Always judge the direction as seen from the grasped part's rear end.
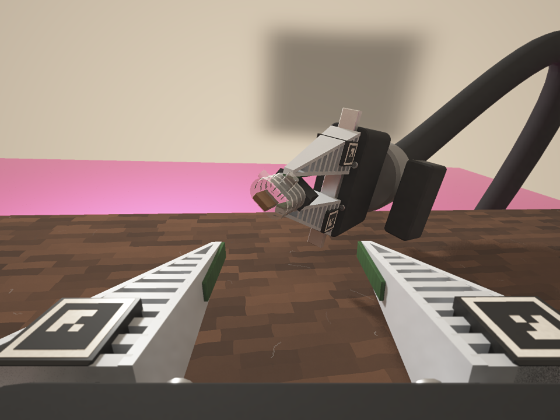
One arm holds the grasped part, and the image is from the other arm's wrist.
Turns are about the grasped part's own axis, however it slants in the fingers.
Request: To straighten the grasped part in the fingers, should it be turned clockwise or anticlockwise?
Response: clockwise
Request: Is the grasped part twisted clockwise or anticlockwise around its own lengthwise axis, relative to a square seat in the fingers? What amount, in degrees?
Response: 29.6° anticlockwise
